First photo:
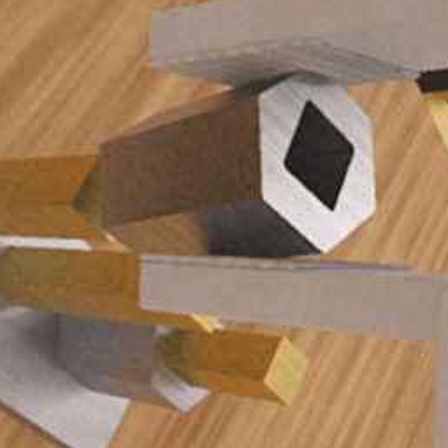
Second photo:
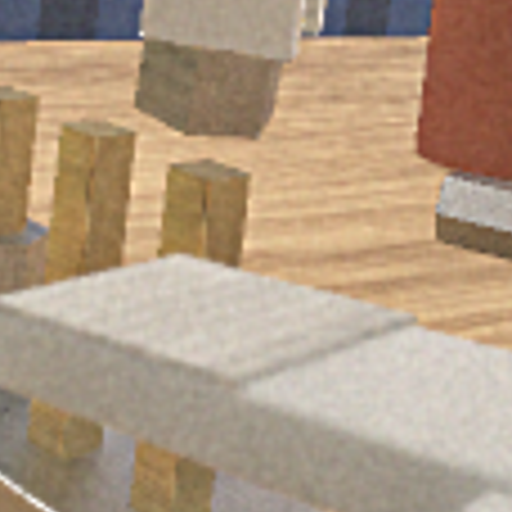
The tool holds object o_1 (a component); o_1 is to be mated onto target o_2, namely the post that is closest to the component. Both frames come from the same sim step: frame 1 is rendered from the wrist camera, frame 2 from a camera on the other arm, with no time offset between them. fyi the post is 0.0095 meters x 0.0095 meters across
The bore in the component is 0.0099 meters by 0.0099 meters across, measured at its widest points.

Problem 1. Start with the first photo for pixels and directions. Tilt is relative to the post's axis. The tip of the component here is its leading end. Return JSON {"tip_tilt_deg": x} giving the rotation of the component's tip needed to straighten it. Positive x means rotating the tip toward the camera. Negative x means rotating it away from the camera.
{"tip_tilt_deg": 4}
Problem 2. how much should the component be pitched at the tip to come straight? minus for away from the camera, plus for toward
+4°
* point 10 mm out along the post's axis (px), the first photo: (154, 197)
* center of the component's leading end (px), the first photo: (156, 192)
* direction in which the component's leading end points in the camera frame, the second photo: [-0.15, 0.96, 0.23]
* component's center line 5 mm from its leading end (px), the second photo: (209, 82)
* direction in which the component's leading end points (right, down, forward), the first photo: [-0.68, 0.09, 0.73]
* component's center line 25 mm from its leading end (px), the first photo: (289, 163)
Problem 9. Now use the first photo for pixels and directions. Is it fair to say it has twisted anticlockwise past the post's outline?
Yes
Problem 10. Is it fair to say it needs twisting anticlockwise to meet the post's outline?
No
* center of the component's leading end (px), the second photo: (203, 113)
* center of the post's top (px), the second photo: (209, 169)
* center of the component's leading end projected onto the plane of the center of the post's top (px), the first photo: (116, 193)
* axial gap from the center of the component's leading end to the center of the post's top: 8.6 mm
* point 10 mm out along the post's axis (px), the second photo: (217, 104)
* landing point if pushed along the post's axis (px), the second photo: (197, 168)
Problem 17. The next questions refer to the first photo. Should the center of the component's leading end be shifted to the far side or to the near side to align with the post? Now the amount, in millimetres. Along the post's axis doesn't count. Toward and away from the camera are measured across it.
near side, 1.8 mm
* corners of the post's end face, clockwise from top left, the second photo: (166, 163), (209, 158), (253, 174), (209, 180)
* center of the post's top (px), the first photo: (106, 197)
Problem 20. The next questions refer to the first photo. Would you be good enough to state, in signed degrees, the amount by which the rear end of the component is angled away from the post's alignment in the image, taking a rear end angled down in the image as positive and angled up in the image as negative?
-8°
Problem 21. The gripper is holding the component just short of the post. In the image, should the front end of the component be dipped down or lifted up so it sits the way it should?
up
